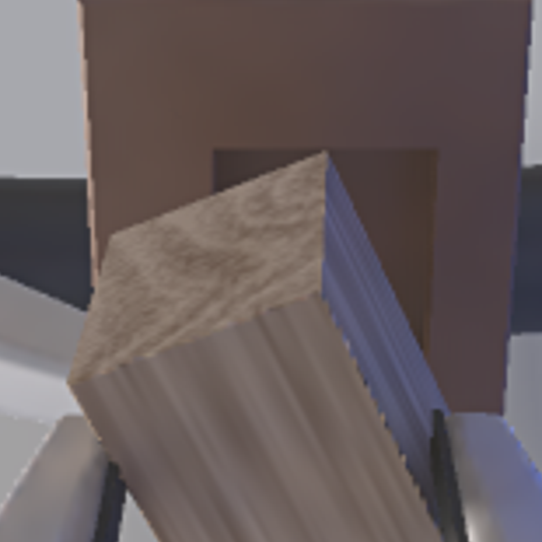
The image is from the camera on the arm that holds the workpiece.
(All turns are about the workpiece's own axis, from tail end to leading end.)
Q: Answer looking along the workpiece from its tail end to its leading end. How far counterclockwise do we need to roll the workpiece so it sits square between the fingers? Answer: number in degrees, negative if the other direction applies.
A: -24
